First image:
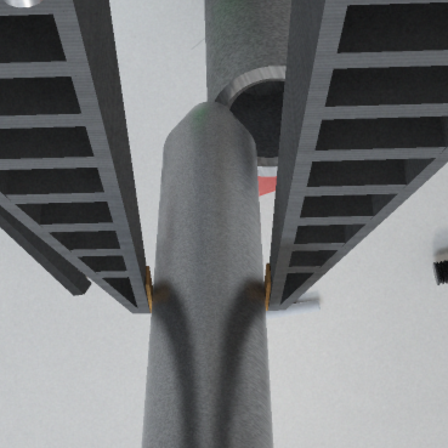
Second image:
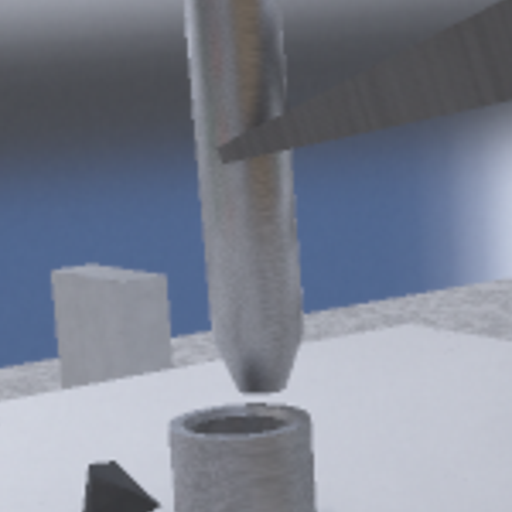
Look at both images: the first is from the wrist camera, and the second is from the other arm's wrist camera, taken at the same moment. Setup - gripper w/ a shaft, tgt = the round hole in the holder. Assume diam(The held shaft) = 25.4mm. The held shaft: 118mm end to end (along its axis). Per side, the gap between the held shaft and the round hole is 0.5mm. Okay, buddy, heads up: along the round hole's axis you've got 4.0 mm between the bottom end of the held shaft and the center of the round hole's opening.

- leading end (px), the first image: [210, 121]
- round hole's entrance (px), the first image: [272, 124]
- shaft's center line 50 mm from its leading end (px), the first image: [209, 243]
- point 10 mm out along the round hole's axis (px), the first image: [274, 145]
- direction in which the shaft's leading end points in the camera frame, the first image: [0.01, -0.76, 0.65]
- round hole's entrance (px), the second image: [239, 420]
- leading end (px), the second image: [262, 389]
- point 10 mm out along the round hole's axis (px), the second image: [236, 383]
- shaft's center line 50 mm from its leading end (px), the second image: [248, 209]
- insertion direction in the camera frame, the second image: [0.08, 0.98, 0.18]
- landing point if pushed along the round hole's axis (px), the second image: [263, 403]
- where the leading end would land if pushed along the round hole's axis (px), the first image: [209, 113]

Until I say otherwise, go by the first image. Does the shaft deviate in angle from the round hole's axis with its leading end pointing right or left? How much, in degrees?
right, 1.4°

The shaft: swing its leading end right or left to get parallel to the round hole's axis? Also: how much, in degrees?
left, 1.4°

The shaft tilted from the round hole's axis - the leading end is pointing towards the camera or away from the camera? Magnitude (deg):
towards, 0.8°

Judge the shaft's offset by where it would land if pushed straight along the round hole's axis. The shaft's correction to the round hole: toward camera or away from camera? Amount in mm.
Away from camera, 6.0 mm.

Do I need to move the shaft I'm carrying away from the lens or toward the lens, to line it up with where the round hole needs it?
I need to move it away from the lens.

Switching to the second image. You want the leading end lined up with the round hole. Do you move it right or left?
left
